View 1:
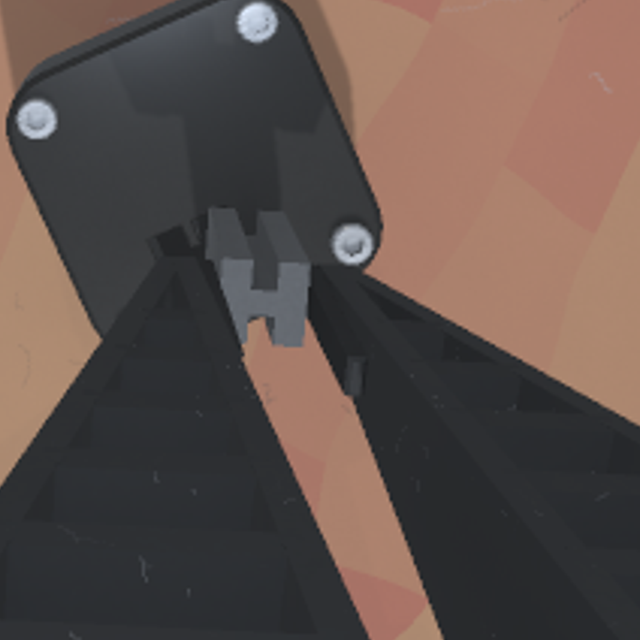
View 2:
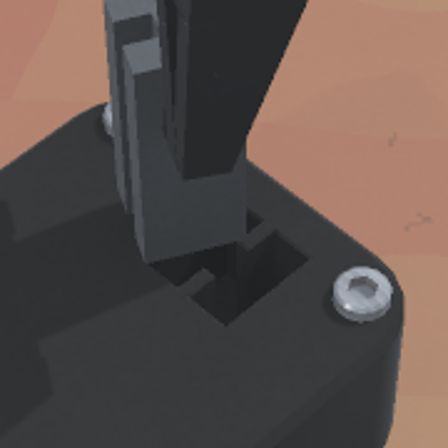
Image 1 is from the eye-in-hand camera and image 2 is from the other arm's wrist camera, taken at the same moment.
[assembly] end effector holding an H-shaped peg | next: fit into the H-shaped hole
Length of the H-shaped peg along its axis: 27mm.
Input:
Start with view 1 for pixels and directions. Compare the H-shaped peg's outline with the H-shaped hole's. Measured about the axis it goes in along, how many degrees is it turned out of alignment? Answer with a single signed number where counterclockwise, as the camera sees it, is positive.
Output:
-27 degrees
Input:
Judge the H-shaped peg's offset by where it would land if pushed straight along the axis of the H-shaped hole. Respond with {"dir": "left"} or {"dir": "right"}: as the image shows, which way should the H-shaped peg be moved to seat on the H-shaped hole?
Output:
{"dir": "left"}
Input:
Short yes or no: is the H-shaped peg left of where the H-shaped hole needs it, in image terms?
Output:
No
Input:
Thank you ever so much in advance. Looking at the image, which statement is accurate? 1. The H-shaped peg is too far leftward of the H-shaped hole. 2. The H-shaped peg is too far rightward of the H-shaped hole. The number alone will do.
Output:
2
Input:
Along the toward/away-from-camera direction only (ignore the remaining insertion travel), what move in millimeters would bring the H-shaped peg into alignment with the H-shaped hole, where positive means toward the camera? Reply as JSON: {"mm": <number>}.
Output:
{"mm": -1.2}
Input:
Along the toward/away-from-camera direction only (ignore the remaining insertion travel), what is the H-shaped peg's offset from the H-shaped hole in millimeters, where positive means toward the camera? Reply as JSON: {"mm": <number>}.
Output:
{"mm": 1.2}
